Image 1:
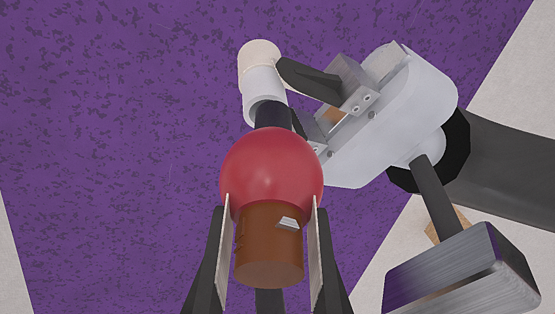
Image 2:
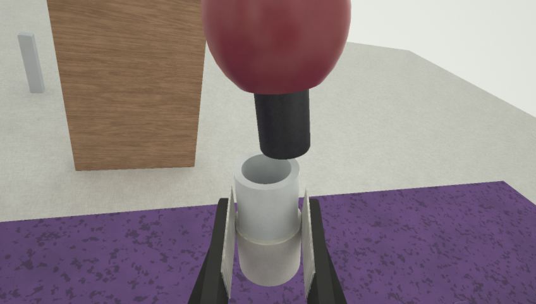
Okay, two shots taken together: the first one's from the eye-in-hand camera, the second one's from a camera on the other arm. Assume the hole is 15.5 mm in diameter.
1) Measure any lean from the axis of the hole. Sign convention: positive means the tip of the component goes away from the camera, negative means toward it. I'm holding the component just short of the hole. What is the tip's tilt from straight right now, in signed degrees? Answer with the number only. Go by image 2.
-5

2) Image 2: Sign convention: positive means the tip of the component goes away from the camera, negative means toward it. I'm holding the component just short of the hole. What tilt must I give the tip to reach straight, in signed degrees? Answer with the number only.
5

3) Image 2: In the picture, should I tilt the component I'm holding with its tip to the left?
Yes

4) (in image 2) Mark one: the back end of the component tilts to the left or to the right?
left

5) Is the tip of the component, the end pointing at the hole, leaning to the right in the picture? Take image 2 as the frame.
Yes

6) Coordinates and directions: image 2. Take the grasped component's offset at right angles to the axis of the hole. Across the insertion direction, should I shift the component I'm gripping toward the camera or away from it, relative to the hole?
I should shift it toward the camera.

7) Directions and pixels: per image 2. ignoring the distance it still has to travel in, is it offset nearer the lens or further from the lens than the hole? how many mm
further from the lens, 0.9 mm

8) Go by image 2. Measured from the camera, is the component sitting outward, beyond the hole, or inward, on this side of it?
Outward

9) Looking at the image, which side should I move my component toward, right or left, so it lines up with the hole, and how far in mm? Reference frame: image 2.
Left, 5.8 mm
